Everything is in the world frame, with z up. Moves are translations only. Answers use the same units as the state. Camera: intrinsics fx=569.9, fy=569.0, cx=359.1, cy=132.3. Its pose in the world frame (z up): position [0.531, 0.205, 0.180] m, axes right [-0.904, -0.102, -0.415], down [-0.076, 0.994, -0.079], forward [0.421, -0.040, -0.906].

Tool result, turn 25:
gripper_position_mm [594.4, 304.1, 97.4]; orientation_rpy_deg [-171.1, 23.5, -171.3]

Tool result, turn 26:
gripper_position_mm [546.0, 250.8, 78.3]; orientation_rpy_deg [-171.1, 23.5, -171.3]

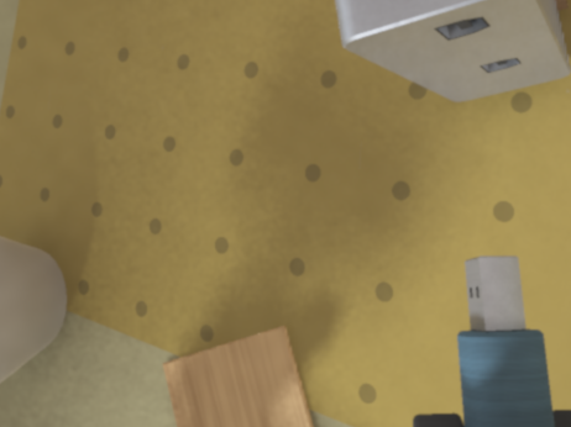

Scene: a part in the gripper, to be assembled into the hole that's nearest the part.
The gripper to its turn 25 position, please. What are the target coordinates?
[594.4, 304.1, 97.4]
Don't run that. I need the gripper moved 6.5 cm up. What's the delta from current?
[0.0, 0.0, 65.0]
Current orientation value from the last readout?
[-171.1, 23.5, -171.3]
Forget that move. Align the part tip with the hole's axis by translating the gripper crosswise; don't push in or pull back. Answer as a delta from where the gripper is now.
[-2.9, -0.8, 0.0]
